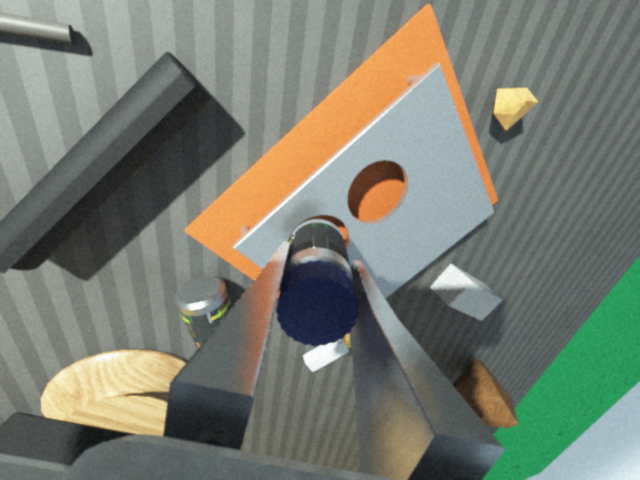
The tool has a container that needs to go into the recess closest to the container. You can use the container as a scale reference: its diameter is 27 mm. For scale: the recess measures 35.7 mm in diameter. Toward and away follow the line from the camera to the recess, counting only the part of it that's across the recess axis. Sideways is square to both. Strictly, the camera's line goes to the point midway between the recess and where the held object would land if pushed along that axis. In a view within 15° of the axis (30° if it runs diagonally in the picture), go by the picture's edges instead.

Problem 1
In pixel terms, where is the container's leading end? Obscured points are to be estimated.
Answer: (317, 244)

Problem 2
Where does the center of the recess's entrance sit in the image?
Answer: (319, 244)

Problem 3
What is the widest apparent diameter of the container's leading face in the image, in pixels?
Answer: 46

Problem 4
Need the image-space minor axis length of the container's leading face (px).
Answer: 43

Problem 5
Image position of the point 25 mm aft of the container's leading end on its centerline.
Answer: (317, 266)

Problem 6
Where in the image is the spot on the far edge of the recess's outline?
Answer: (331, 265)

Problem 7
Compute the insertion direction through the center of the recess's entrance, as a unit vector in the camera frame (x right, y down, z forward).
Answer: [-0.30, -0.51, 0.80]

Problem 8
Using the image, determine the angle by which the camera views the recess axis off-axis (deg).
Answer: 37

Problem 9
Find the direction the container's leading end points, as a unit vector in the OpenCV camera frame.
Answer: [0.00, -0.37, 0.93]

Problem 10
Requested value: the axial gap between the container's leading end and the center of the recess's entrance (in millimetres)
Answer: 12.4

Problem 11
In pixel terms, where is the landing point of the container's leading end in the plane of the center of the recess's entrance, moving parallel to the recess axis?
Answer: (310, 232)

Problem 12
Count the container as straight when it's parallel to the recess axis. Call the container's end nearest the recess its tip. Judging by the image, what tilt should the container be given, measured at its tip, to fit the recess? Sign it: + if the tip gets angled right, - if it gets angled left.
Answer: -11°

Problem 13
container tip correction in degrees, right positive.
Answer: -11

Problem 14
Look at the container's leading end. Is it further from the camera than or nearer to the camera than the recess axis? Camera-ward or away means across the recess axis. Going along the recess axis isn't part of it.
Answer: nearer

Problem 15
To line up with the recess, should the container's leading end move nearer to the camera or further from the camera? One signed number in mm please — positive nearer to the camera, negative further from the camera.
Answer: -9.9

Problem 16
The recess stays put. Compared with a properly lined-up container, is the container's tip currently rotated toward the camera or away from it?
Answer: The tip is rotated 18° away from the camera.

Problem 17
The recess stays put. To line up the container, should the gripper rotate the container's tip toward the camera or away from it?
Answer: Rotate the tip 18° toward the camera.
